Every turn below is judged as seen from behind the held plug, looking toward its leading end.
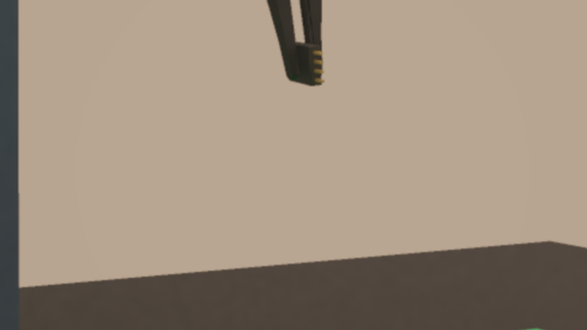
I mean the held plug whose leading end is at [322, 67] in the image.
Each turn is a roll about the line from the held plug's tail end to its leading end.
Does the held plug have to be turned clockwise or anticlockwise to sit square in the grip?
Anticlockwise
